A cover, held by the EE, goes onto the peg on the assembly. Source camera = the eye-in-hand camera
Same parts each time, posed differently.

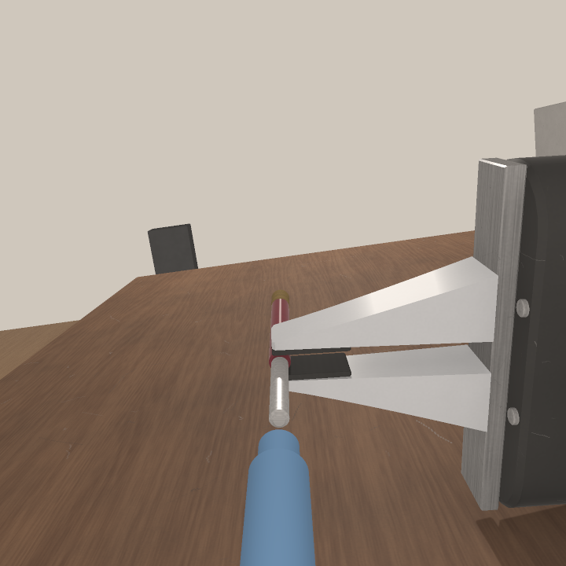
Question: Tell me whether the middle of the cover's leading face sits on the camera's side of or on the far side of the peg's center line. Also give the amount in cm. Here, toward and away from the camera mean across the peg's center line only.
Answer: 0.00 cm
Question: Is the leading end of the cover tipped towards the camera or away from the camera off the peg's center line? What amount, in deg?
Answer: 0.0 deg
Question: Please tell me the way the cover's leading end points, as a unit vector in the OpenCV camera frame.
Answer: [0.00, -0.31, 0.95]

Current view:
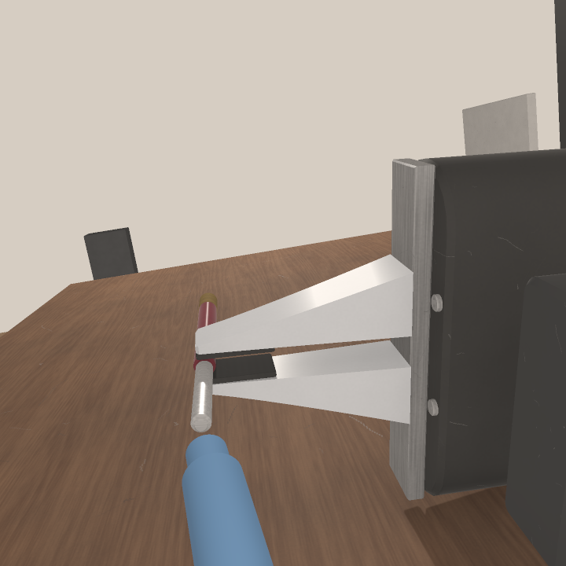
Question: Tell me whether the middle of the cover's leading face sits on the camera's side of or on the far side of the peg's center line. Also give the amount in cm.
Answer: Camera's side, 0.06 cm
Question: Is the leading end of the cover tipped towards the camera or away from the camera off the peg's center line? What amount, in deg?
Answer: Away, 0.9 deg
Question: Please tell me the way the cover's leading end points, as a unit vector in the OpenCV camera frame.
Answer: [-0.26, -0.30, 0.92]

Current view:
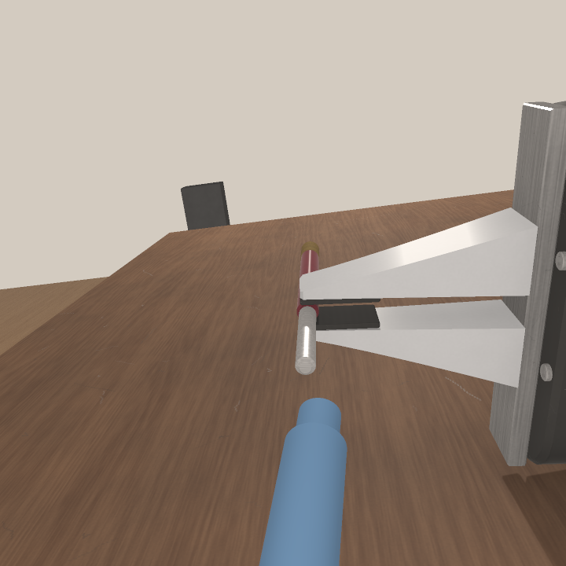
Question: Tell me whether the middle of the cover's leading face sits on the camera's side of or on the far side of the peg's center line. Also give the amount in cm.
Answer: Far side, 0.19 cm
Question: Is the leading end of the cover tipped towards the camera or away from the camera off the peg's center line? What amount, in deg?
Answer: Towards, 6.4 deg
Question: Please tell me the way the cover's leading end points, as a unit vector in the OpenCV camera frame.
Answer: [0.15, -0.48, 0.87]

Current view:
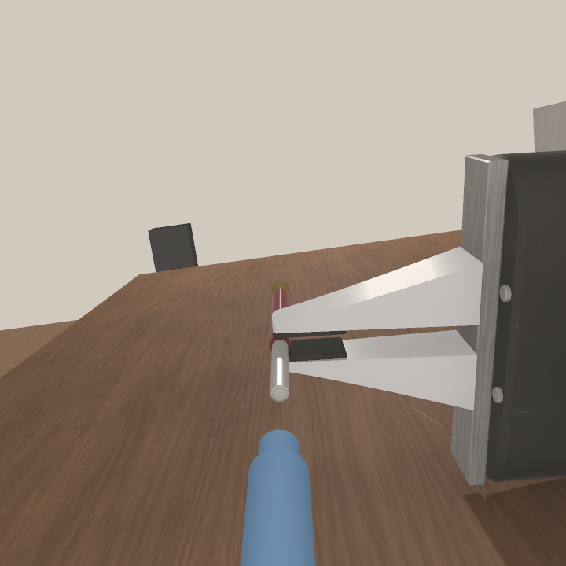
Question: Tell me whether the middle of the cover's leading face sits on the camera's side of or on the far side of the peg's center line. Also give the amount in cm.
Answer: 0.00 cm
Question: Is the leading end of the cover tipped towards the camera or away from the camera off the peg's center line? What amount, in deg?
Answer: 0.0 deg
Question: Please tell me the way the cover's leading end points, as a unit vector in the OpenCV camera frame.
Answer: [0.00, -0.31, 0.95]
